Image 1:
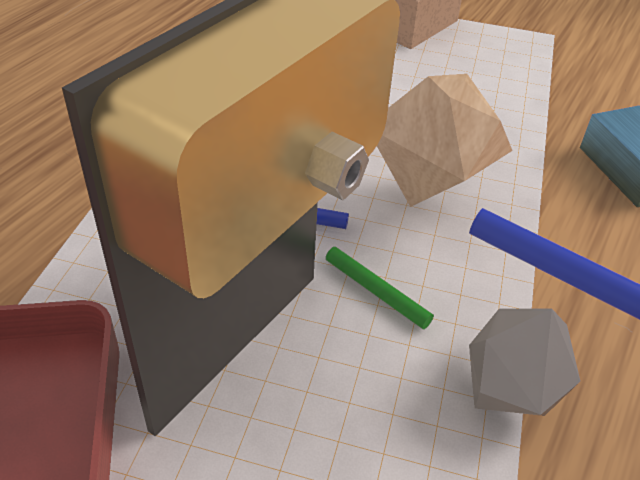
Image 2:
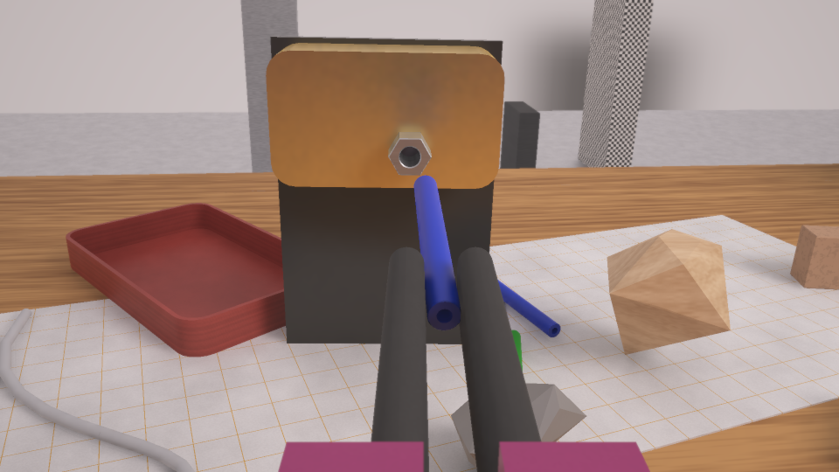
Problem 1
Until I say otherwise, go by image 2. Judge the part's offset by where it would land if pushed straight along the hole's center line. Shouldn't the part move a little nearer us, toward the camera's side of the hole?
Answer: Yes
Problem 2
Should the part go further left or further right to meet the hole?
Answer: left
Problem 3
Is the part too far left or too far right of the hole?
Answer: right
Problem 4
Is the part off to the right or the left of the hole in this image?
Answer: The right
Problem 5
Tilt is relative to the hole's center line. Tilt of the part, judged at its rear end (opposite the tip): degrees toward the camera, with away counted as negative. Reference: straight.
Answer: -2°
